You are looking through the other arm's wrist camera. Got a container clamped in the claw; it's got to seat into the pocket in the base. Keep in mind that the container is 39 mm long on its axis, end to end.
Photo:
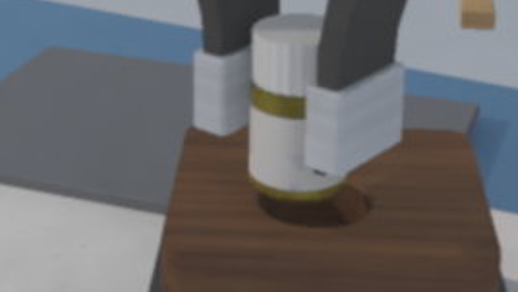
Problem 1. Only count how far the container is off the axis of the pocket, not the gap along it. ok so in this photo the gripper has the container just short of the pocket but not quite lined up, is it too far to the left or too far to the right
too far to the left
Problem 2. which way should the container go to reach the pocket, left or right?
right
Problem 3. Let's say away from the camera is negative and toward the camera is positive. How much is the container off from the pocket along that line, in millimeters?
+5.5 mm
